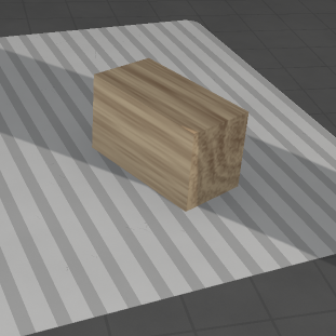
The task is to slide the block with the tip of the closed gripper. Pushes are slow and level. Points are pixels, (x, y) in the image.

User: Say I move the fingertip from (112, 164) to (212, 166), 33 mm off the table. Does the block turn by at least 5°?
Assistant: Yes
